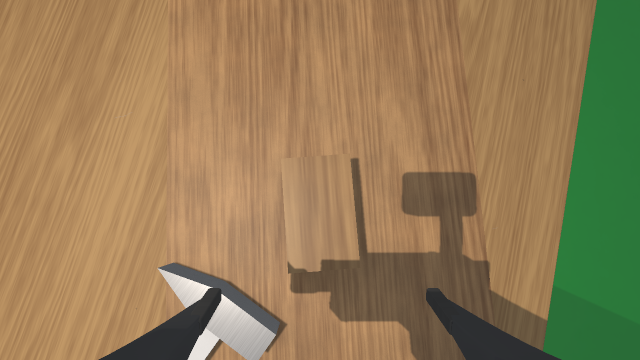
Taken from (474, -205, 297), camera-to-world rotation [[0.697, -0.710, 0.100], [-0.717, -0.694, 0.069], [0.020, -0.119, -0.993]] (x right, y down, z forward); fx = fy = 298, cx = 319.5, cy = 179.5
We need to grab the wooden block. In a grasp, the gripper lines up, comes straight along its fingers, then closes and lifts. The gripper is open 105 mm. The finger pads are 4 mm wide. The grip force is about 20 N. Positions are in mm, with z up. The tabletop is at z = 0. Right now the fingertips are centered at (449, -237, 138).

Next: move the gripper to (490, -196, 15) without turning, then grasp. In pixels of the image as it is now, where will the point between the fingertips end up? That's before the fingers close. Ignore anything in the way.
(319, 197)

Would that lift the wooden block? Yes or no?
Yes
